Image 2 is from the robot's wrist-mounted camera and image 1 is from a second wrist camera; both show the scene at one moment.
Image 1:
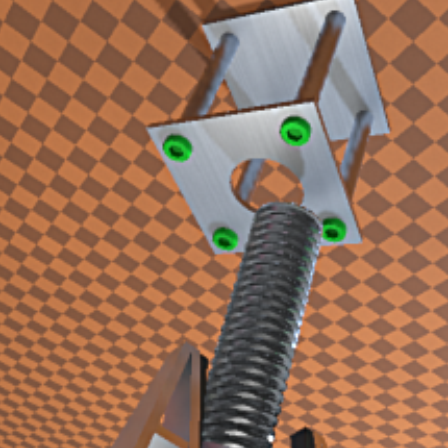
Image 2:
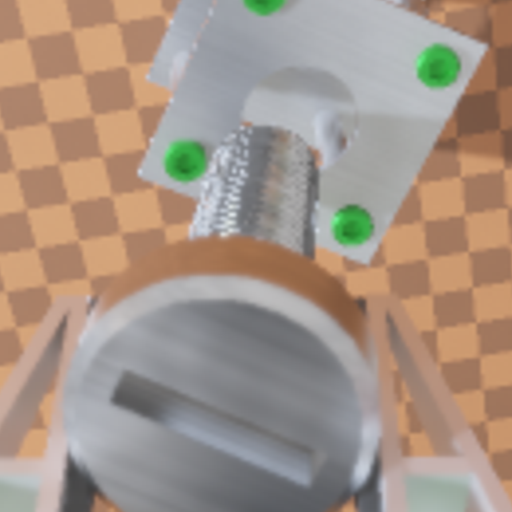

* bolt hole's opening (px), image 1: (266, 189)
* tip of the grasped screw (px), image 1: (289, 223)
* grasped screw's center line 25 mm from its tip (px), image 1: (263, 319)
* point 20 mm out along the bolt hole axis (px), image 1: (243, 252)
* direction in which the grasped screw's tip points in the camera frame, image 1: [0.21, -0.87, 0.45]
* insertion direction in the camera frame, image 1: [0.24, -0.79, 0.56]
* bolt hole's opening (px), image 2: (300, 121)
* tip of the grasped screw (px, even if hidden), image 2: (264, 173)
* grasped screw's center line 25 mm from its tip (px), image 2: (252, 242)
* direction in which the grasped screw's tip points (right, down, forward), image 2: [0.05, -0.39, 0.92]
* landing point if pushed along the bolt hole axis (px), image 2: (261, 150)
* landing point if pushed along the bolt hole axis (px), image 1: (297, 197)
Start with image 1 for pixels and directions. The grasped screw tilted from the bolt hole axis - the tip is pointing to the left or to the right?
left
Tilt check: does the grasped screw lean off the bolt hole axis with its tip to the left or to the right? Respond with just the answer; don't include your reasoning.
left
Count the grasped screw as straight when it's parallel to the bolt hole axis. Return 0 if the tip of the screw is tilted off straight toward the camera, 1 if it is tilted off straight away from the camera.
0
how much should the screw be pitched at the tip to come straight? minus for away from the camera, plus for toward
-7.0°
